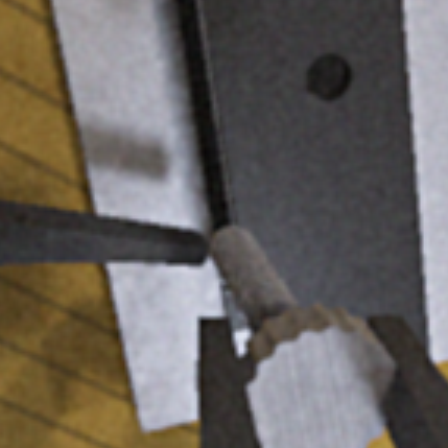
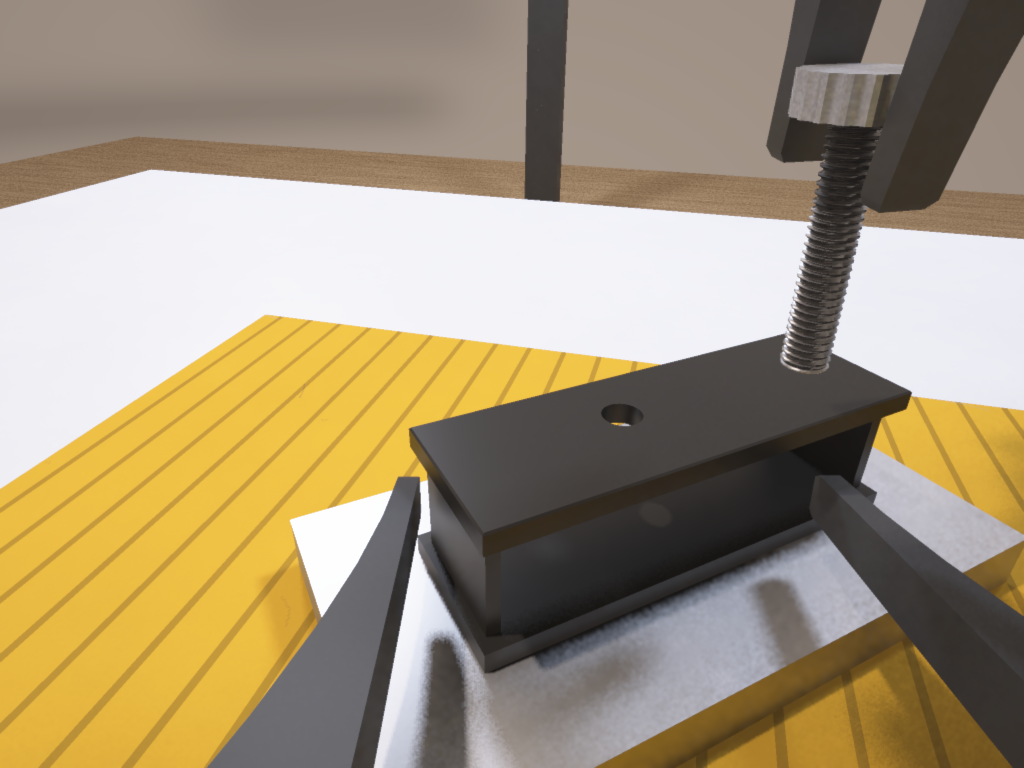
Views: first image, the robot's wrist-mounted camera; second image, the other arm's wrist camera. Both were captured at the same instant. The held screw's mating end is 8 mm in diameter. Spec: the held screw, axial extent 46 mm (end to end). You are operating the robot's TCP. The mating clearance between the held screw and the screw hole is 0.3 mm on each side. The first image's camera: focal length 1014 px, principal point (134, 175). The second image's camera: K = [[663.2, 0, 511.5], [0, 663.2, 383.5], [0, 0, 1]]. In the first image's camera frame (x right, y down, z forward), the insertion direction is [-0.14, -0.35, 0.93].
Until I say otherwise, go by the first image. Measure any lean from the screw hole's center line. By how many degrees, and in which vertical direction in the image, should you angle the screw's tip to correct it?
2° up
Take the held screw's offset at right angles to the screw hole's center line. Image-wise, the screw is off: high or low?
Low
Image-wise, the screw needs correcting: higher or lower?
Higher
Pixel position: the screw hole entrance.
(328, 77)
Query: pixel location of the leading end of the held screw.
(231, 248)
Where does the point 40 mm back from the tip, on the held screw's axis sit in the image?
(306, 373)
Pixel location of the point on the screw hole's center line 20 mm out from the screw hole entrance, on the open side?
(369, 111)
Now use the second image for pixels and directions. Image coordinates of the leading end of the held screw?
(803, 364)
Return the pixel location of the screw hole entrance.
(622, 414)
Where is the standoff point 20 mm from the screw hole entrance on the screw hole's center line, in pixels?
(631, 324)
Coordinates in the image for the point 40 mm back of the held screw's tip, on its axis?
(859, 117)
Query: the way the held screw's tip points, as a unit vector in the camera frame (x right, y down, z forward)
[0.02, 0.87, 0.49]
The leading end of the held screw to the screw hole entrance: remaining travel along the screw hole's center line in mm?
18.9 mm
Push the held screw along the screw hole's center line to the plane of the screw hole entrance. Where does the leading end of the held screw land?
(781, 453)
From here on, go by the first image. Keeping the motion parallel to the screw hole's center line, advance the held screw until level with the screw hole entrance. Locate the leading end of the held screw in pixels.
(207, 204)
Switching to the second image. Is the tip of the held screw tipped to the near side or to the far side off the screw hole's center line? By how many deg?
Far side, 1°
